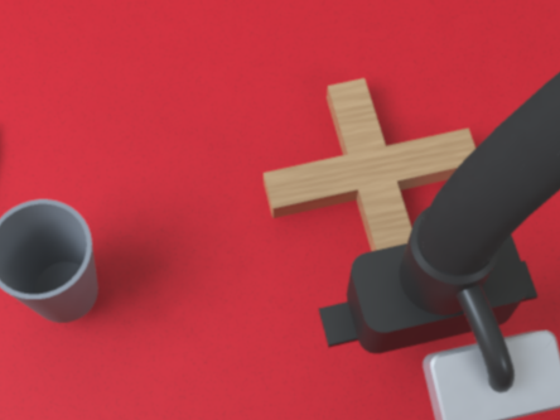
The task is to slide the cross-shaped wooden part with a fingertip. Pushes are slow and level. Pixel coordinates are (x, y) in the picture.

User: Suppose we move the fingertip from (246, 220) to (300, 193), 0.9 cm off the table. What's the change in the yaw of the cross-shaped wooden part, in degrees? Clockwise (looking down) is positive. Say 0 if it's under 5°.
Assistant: 0
